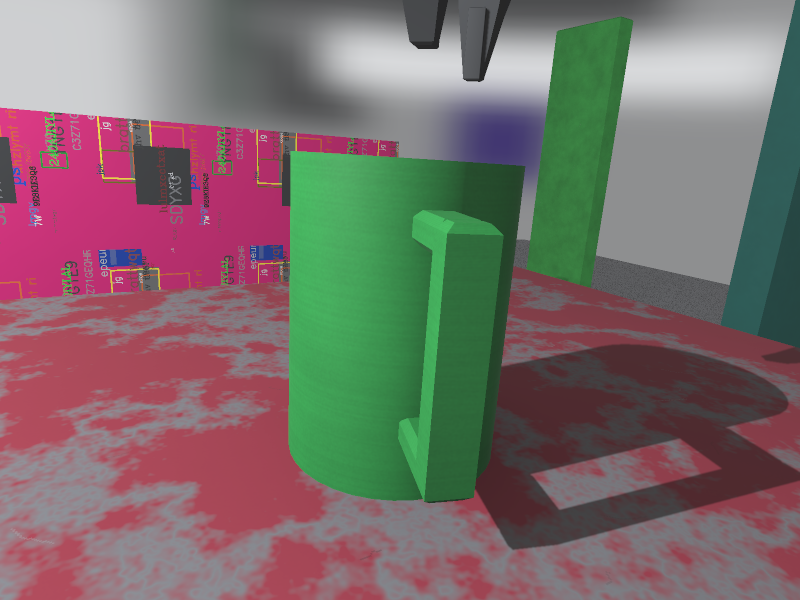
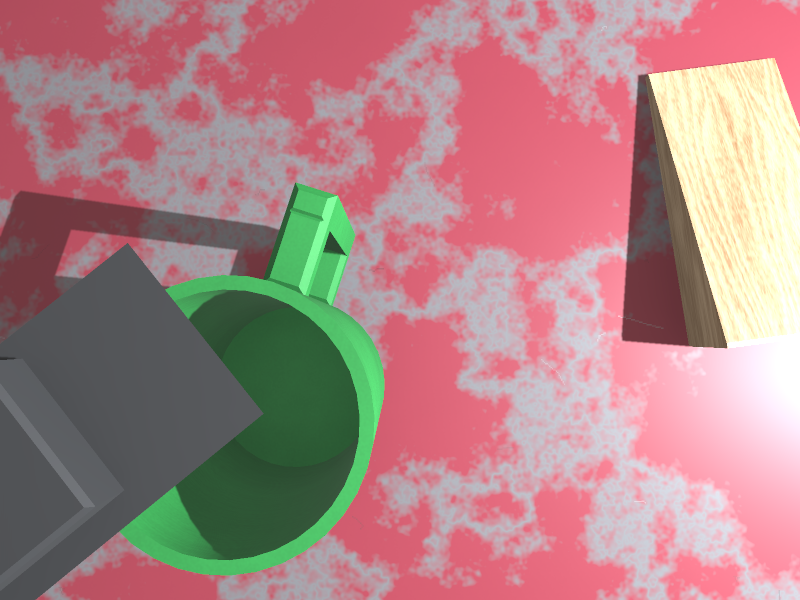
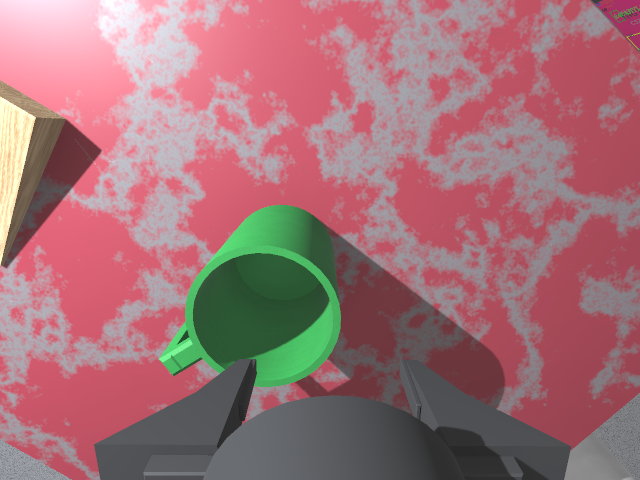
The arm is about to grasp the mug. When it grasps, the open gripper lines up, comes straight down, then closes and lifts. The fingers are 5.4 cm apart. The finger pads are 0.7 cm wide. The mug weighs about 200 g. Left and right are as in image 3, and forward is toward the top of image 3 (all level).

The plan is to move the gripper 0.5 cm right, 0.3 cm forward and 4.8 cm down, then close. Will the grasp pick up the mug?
Yes
